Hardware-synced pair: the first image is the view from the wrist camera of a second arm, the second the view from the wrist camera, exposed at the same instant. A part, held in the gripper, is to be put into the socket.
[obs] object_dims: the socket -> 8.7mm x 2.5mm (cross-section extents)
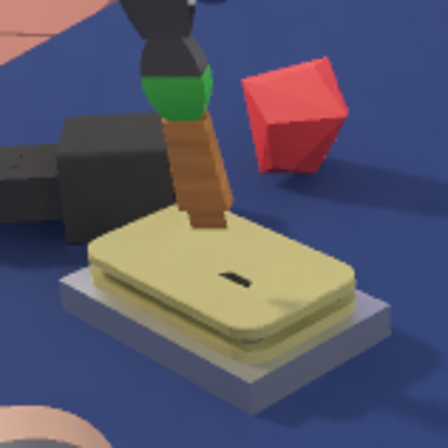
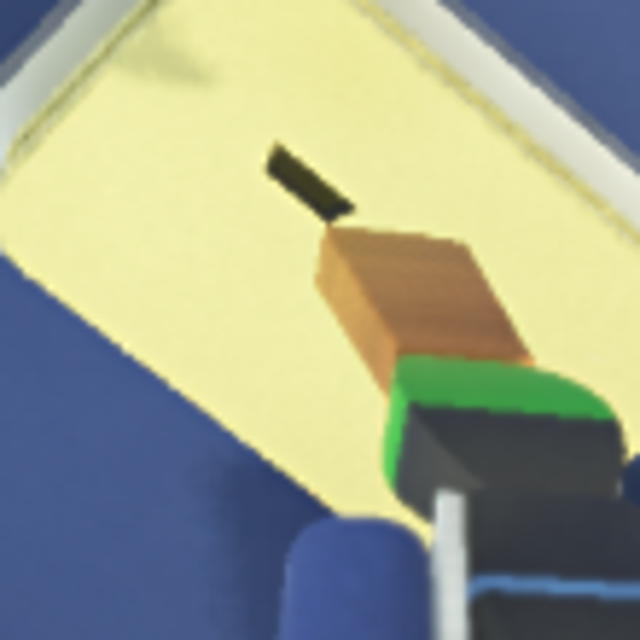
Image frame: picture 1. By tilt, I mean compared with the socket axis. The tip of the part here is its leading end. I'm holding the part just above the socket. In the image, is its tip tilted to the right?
Yes
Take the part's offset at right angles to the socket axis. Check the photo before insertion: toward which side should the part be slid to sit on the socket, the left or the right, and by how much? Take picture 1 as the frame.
The right, 4.2 mm
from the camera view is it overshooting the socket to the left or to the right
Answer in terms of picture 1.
to the left
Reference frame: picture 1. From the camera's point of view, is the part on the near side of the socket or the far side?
The near side.
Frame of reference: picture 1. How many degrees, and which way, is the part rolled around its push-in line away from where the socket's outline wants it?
32° counterclockwise.
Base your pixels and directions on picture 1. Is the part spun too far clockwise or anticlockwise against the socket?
anticlockwise
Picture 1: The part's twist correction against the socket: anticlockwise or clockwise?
The twist correction is clockwise.
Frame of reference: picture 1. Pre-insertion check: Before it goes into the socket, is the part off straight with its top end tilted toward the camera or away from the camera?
Its top end is tilted 7° toward the camera.
